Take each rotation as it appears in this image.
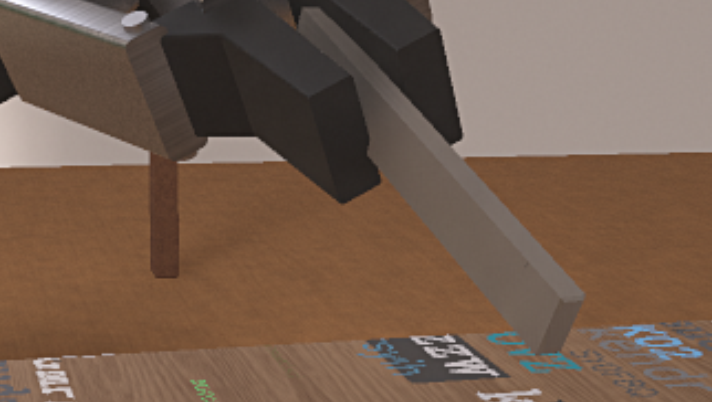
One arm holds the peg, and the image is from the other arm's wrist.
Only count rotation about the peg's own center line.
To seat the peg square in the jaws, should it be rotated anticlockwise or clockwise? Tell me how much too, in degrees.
Anticlockwise, 27.8°
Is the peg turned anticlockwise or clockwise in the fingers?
Clockwise
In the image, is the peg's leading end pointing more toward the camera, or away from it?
Toward
